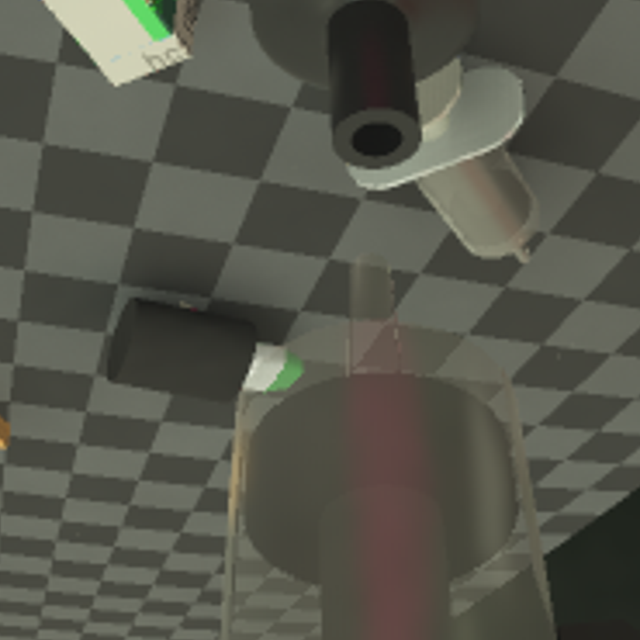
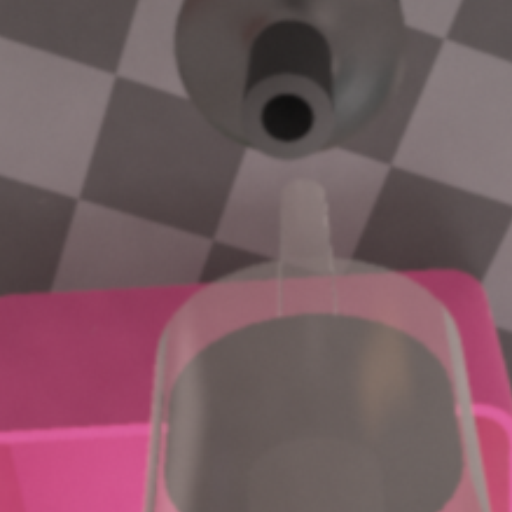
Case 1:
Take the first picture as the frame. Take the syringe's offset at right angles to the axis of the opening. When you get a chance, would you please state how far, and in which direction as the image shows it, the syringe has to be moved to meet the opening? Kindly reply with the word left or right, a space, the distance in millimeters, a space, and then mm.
right 1.8 mm
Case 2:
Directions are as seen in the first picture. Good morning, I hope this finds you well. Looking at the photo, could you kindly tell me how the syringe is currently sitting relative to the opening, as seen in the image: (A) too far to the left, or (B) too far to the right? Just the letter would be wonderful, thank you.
A
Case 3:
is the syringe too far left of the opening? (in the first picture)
yes
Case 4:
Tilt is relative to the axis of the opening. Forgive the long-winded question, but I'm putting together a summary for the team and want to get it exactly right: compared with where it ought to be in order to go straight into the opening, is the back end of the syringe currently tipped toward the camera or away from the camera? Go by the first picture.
Toward
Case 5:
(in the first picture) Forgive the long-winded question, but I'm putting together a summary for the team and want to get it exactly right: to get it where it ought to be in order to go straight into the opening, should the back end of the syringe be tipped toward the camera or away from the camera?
Away
